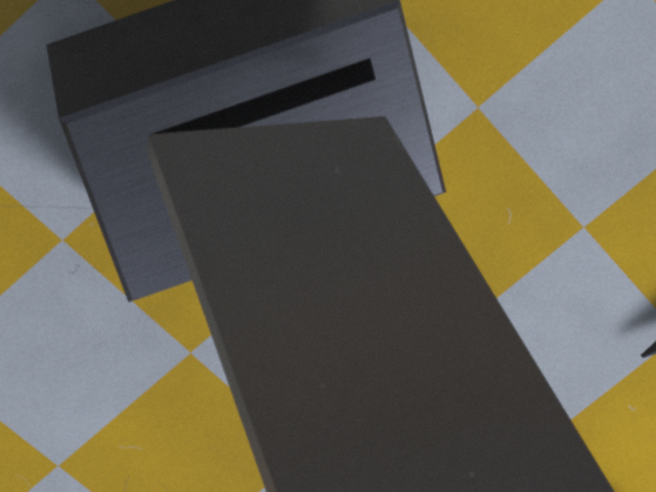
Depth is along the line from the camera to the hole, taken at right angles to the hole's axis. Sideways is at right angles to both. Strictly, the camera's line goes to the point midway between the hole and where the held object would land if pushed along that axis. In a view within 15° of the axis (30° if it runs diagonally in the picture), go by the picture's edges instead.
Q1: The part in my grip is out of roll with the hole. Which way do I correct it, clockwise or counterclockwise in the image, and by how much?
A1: Counterclockwise, by 20°.

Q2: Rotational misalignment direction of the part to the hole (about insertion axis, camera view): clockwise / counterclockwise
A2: clockwise

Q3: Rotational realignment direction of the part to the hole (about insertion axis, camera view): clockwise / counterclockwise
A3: counterclockwise

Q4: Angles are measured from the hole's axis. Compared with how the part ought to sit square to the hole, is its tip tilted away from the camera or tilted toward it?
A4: Toward it

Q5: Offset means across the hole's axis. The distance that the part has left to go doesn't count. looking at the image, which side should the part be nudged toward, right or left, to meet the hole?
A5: right

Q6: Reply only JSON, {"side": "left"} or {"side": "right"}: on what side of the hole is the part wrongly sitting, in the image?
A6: {"side": "left"}

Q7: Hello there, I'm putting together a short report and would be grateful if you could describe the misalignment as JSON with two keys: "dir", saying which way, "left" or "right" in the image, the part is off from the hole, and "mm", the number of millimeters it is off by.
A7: {"dir": "left", "mm": 1.4}

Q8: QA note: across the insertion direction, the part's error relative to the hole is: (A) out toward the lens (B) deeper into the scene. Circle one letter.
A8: A

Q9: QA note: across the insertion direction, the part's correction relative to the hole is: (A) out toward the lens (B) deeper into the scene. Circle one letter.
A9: B

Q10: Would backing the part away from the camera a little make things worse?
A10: No
